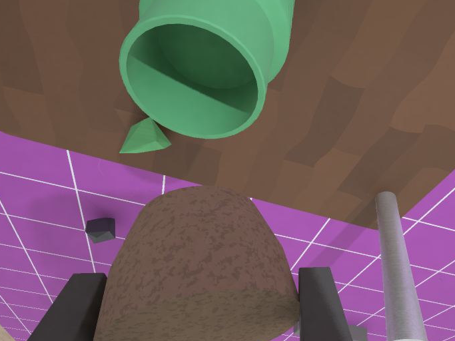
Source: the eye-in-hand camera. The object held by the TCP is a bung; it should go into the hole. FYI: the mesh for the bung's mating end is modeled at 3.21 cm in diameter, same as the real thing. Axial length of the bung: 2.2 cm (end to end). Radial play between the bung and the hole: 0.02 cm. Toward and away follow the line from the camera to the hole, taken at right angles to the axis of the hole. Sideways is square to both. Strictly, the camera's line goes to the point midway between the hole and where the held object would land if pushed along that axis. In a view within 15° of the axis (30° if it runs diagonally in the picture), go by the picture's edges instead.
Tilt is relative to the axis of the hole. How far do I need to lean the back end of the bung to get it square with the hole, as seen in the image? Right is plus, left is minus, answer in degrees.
-15°
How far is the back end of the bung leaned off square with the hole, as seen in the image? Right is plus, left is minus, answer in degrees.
15°
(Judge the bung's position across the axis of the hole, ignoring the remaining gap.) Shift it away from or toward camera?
Toward
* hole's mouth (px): [193, 87]
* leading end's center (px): [199, 222]
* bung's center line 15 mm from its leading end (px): [203, 291]
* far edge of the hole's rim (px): [181, 130]
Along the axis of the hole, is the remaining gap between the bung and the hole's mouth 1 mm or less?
no
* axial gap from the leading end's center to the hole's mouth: 32.4 mm
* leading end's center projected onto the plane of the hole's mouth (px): [227, 122]
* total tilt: 16 degrees
